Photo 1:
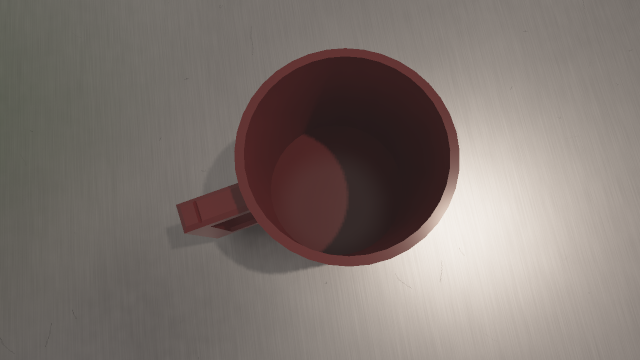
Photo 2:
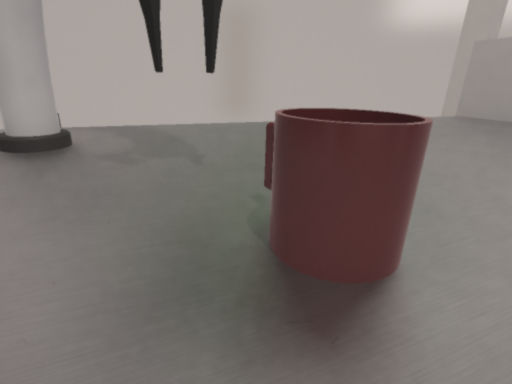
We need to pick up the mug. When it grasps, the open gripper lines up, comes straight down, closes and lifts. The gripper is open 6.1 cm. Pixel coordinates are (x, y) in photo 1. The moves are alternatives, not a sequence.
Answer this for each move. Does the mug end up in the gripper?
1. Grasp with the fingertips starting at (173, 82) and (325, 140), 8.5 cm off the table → No.
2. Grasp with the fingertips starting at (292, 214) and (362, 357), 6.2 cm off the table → Yes.
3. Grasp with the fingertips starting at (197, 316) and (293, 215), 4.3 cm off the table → Yes.
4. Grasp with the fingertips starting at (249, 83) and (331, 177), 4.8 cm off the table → Yes.
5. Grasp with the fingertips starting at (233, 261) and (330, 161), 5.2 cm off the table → Yes.
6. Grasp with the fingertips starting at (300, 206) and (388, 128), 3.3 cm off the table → No.
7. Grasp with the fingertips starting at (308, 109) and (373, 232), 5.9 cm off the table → No.
